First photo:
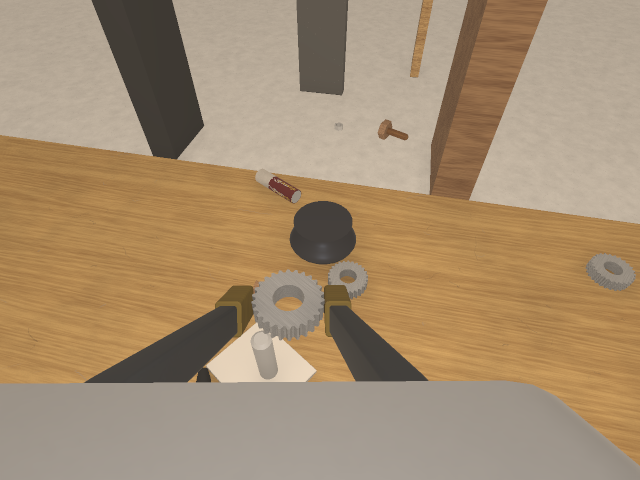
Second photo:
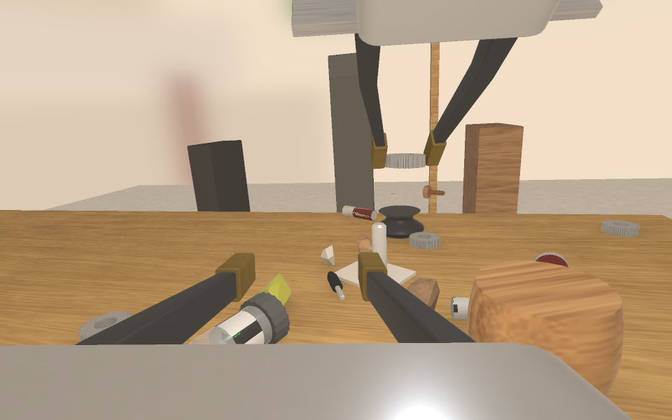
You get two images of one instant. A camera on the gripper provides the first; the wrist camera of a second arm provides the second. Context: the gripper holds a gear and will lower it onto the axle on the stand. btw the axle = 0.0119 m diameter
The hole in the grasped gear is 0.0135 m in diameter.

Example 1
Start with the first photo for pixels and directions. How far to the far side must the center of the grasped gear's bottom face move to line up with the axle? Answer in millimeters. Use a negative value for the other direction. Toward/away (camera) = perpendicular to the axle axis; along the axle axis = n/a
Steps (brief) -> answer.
The first photo: bottom at [288, 309], axle at [260, 338]
The second photo: bottom at [404, 166], axle at [378, 223]
Let g be the gap along the axis, d the offset away from the first photo's camera, and s the offset to the right in the first photo
s ≈ 16.0 mm
In the first photo it looks 8.6 mm out along the axis: 0.48 g + 0.87 d - 0.07 s = 8.6
In the second photo it looks 42.7 mm out along the axis: 0.95 g + 0.28 d + 0.1 s = 42.7
Solving: g = 47.7 mm, d = -15.2 mm
So: 15.2
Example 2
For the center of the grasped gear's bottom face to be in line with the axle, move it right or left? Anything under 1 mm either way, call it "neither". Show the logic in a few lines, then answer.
Bottom at [288, 309], axle at [260, 338]
Gap along the axis ≈ 47.5 mm
Pushed straight on, it lands at [294, 356]
Its miss has a component of 29.7 px right
Scale that way ≈ 1.86 px/mm
Offset = 29.7 / 1.86 = 16.0 mm
So: Left
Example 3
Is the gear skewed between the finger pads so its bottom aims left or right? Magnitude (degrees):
2 degrees left
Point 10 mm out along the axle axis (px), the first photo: [258, 329]
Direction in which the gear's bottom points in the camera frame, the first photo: [-0.04, 0.70, 0.71]
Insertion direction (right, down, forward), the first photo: [0.00, 0.68, 0.74]
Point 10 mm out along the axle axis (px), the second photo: [378, 211]
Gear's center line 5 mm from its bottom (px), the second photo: [404, 159]
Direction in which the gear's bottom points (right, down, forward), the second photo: [0.02, 0.97, 0.22]
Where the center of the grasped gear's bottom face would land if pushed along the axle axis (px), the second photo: [404, 226]
